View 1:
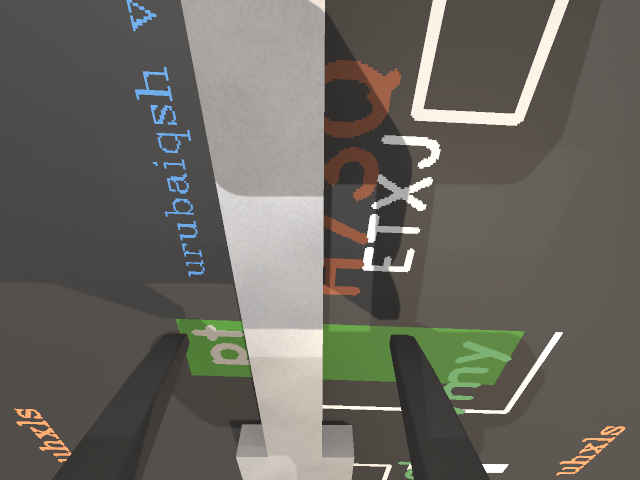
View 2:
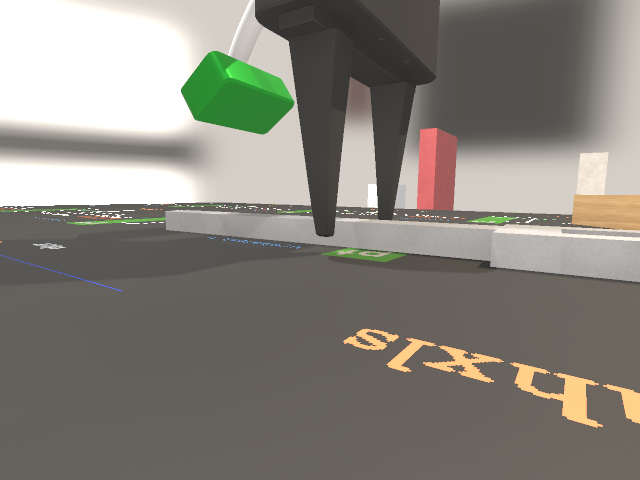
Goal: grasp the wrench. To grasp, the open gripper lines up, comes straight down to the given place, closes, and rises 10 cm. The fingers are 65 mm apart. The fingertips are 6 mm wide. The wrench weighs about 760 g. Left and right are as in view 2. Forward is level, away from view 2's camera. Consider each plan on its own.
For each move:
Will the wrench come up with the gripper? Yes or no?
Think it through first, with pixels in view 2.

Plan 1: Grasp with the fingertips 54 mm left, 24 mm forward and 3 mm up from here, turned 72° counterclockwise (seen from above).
Open fingertips: [240, 217] and [297, 224]
Their height above the table: 11 mm
Way in: a finger hits the wrench at [242, 214].
Answer: No

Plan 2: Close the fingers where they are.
Open fingertips: [329, 235] and [382, 226]
Their height above the table: 8 mm
Way in: clear.
The fingers overlap it by 6 mm from their tips.
Width at the pads: 22 mm
Once gripped, the pads press on it head-on.
Weight: about 760 g
Center of mass: [354, 232], 3 mm horizontally from the middle of where it's gripped
The pads can hold that.
Answer: Yes

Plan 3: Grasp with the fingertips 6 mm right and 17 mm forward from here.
Open fingertips: [340, 232] and [388, 224]
Their height above the table: 8 mm
Way in: clear.
The fingers overlap it by 6 mm from their tips.
Width at the pads: 22 mm
Once gripped, the pads press on it head-on.
Weight: about 760 g
Center of mass: [354, 232], 2 mm horizontally from the middle of where it's gripped
The pads can hold that.
Answer: Yes
